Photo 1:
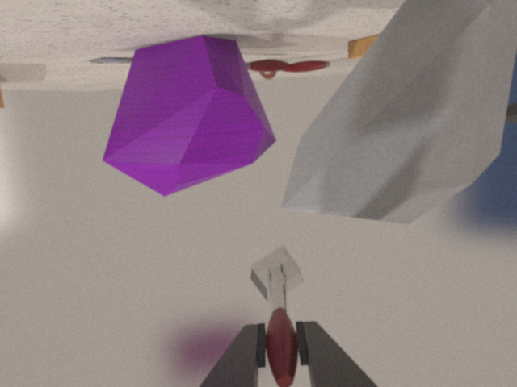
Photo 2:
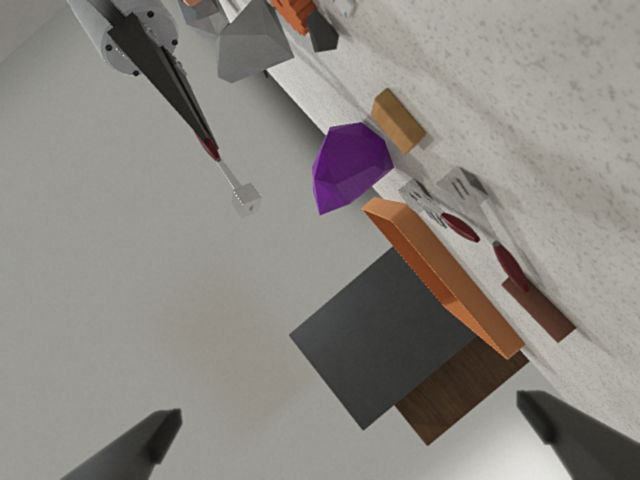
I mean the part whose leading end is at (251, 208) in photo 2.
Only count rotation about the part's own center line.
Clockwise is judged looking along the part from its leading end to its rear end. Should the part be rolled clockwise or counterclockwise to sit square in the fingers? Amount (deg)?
Counterclockwise, 31 degrees
